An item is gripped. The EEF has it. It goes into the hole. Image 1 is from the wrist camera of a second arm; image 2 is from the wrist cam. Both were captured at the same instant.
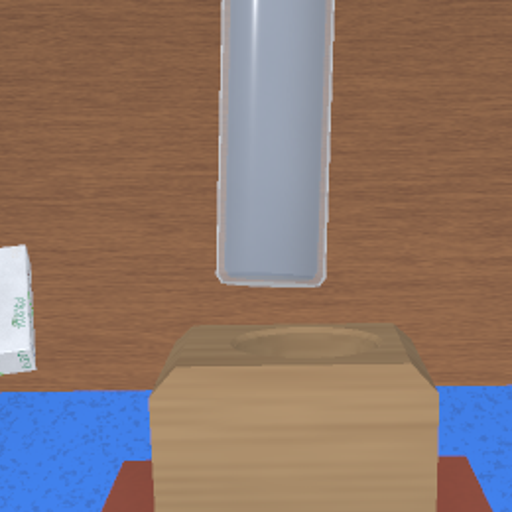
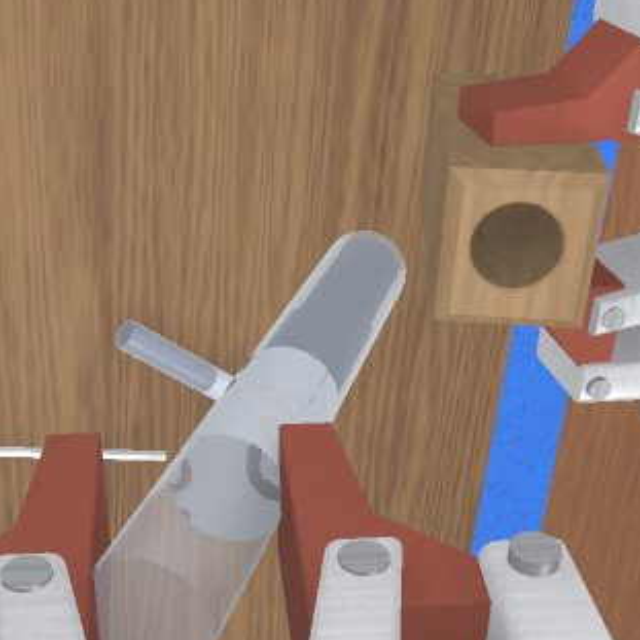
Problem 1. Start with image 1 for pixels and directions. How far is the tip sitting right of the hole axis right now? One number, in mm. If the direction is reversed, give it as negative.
-4.0
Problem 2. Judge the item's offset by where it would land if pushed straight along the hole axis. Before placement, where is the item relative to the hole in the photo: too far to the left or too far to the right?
It's too far to the left.
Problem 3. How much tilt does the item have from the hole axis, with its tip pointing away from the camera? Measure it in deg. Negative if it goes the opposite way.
-12
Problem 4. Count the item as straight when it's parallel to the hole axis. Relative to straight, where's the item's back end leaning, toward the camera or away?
It's leaning away from the camera.
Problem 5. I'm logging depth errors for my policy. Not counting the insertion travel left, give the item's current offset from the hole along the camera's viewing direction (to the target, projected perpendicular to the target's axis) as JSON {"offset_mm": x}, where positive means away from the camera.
{"offset_mm": 24.3}
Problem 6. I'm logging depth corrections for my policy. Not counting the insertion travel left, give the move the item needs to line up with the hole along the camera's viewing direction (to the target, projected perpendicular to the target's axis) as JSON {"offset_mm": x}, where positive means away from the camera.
{"offset_mm": -24.3}
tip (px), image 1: (270, 284)
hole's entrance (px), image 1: (306, 341)
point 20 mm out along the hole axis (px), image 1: (304, 142)
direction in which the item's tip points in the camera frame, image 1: [-0.03, 0.99, 0.11]
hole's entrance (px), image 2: (516, 247)
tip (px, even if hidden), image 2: (366, 268)
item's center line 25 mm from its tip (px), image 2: (331, 323)
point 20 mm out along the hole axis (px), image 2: (530, 297)
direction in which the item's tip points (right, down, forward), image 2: [0.31, -0.45, 0.83]
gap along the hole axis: 2.2 mm
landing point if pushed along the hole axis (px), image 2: (366, 263)
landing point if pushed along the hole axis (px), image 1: (271, 302)
